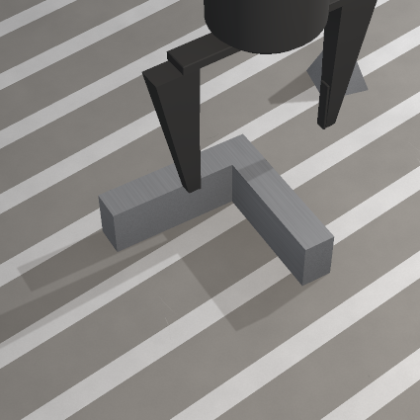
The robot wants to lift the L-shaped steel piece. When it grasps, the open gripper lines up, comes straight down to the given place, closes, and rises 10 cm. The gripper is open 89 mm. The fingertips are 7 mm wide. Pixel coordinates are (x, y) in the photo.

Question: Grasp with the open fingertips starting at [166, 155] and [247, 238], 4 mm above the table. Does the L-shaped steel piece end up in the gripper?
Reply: Yes.
